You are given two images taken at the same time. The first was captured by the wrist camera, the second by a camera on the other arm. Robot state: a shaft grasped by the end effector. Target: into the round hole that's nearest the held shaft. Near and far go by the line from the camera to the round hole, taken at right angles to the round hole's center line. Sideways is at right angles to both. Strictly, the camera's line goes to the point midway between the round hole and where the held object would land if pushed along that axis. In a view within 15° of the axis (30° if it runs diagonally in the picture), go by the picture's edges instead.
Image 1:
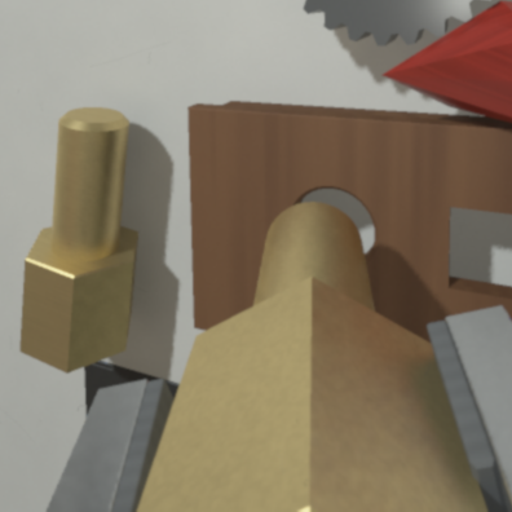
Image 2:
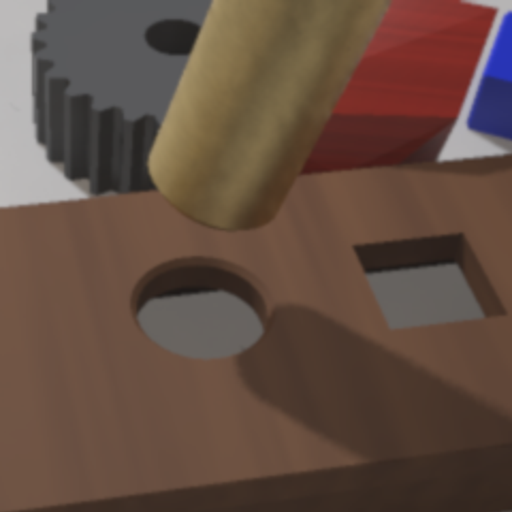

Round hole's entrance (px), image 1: (331, 230)
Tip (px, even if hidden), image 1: (313, 243)
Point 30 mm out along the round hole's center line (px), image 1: (295, 293)
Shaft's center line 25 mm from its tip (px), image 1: (313, 315)
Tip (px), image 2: (210, 192)
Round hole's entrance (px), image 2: (202, 305)
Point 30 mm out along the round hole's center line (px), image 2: (223, 151)
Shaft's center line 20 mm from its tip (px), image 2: (263, 78)
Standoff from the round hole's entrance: 18.6 mm
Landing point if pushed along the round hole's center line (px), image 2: (198, 283)
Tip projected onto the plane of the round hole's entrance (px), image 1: (334, 211)

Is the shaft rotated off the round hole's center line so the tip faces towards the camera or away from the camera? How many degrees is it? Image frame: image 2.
4° towards

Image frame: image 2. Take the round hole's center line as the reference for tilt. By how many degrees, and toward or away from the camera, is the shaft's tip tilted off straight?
4 degrees, toward the camera.

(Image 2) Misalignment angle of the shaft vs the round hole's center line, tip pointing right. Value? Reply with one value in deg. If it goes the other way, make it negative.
-15

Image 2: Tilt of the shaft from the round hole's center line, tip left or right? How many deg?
15° left

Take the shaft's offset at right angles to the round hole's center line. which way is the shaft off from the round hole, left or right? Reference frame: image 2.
left

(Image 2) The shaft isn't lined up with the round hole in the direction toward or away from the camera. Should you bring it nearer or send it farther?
Nearer
